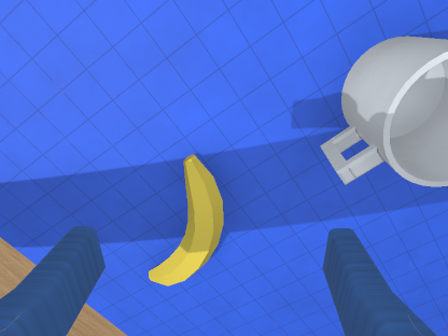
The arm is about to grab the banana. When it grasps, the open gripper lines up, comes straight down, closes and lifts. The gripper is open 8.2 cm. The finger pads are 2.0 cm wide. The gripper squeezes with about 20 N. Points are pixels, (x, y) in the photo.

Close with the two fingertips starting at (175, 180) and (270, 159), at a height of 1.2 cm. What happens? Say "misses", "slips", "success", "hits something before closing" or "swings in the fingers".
slips
